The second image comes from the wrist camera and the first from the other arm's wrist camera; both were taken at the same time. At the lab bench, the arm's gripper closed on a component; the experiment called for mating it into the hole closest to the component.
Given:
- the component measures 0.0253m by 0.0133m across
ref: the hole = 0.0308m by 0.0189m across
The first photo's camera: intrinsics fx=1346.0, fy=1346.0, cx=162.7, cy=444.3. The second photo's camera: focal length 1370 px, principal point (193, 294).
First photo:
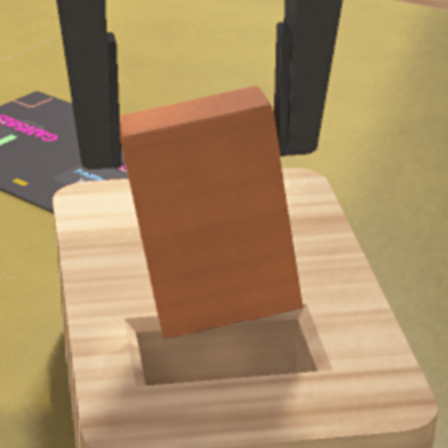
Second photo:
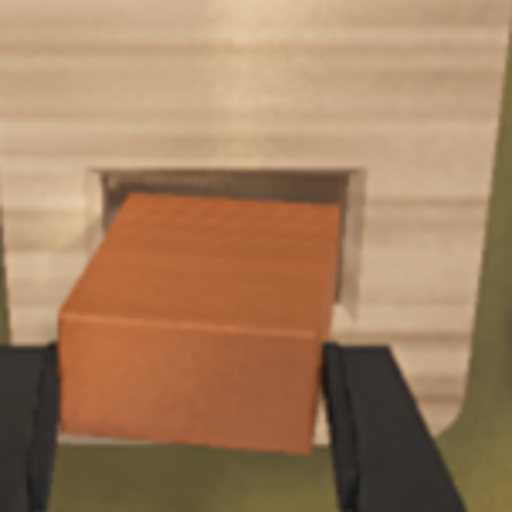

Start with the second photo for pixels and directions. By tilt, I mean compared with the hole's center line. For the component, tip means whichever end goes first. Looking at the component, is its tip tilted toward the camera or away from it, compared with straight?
away
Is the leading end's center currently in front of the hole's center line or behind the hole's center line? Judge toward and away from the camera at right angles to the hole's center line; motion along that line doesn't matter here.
In front
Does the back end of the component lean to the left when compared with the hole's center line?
Yes
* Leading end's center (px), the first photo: (228, 310)
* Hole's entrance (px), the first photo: (224, 343)
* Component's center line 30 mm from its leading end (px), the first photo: (198, 151)
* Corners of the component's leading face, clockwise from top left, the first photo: (158, 311), (287, 282), (300, 308), (165, 338)
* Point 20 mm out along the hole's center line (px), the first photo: (225, 245)
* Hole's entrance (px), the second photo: (224, 249)
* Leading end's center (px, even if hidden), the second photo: (233, 250)
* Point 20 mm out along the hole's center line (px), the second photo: (227, 335)
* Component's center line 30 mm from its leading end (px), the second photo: (195, 355)
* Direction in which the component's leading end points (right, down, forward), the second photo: [0.16, -0.39, 0.91]
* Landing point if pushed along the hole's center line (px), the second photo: (232, 229)
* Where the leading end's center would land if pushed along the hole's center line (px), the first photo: (227, 334)
